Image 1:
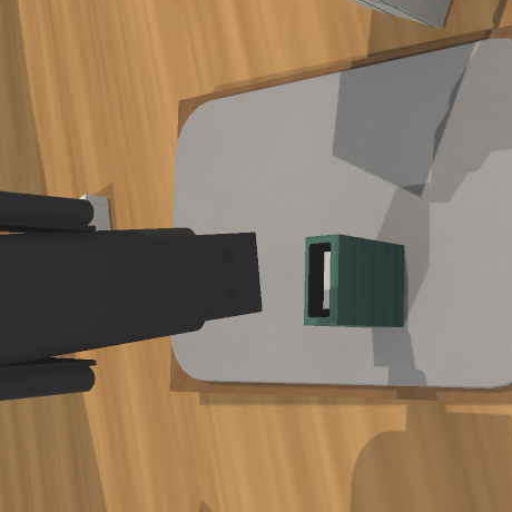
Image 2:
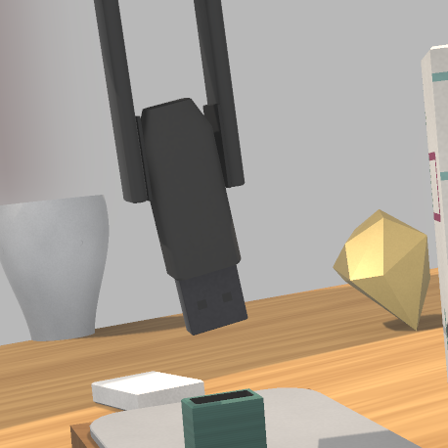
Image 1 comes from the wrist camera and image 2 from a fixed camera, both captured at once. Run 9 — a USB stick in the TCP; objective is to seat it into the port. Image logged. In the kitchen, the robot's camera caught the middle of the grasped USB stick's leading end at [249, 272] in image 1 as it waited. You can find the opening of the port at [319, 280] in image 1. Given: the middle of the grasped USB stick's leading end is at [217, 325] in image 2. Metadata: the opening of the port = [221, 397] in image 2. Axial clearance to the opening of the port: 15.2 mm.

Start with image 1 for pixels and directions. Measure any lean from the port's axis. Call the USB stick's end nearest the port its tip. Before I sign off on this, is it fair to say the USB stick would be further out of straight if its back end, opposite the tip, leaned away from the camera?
No
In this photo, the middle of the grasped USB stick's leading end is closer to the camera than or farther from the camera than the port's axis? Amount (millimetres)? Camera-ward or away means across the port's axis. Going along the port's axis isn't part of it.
Closer, 1.0 mm
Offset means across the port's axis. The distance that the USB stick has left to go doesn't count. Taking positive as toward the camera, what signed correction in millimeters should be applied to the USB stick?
-1.0 mm
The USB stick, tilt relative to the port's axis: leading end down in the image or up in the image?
Up
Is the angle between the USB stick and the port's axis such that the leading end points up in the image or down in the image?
Up
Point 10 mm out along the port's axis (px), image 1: [272, 275]
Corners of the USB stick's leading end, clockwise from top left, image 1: [234, 233], [256, 232], [263, 311], [241, 311]
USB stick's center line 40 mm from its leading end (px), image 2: [172, 130]
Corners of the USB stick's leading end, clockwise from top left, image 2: [186, 330], [241, 314], [248, 319], [192, 336]
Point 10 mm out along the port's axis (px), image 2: [218, 349]
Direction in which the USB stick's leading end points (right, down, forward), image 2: [0.23, 0.94, 0.26]
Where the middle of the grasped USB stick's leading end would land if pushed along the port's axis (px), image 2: [223, 398]
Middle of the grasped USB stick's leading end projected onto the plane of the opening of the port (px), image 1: [323, 279]
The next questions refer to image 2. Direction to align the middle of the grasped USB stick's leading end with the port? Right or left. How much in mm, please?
Left, 0.3 mm
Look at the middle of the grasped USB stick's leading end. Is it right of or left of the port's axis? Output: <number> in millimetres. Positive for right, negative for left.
+0.3
